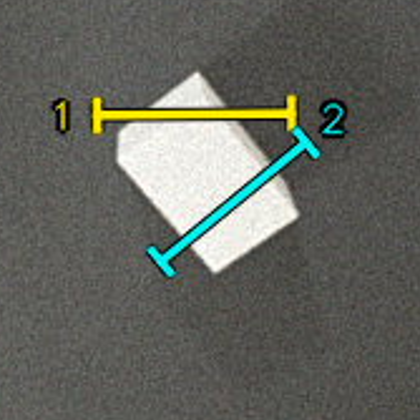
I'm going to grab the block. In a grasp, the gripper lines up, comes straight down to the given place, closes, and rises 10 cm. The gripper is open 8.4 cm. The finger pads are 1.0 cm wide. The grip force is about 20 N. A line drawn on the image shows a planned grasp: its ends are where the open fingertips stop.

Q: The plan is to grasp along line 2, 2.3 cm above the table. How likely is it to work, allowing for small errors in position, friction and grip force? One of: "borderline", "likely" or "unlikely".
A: likely
